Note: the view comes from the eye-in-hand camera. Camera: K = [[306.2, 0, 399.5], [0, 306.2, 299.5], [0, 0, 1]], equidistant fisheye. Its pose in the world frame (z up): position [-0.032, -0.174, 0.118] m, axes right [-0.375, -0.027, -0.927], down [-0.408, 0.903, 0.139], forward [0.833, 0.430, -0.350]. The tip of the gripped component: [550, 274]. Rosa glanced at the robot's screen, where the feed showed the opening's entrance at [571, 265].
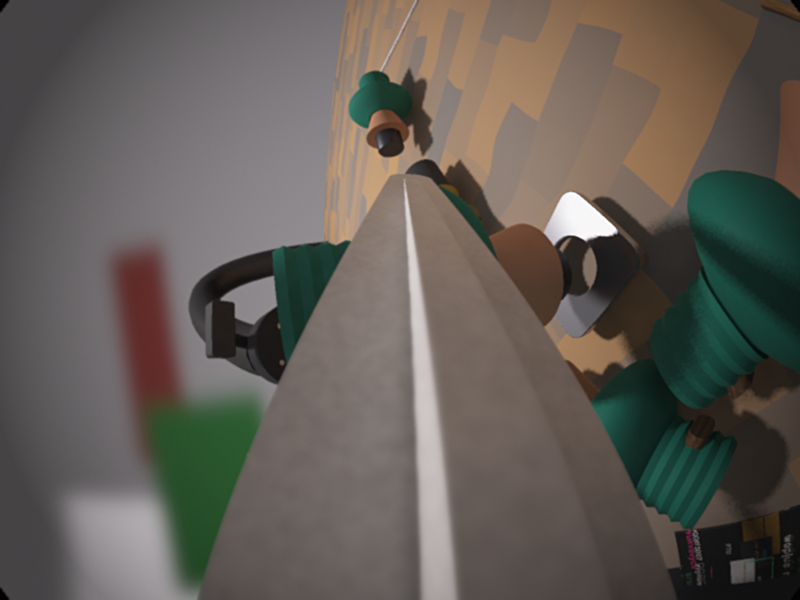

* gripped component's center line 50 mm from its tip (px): [431, 289]
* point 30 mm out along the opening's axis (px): [519, 272]
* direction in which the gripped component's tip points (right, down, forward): [0.93, -0.12, 0.36]
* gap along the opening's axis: 14 mm
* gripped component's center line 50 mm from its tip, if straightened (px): [430, 291]
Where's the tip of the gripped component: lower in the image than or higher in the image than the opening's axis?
lower
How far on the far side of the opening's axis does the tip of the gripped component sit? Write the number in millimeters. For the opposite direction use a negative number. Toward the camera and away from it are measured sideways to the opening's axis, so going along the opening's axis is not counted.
0
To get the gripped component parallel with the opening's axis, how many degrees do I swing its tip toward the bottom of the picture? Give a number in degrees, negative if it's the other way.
-1
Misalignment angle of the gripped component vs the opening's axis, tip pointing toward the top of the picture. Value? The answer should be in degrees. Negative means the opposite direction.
-1
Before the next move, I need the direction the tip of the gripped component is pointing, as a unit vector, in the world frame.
[0.00, 0.02, -1.00]
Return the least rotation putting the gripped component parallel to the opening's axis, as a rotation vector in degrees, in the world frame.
[-1, 0, 0]
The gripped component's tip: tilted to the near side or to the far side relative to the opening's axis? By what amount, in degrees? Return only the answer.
far side, 1°
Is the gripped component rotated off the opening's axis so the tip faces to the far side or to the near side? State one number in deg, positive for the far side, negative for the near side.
1
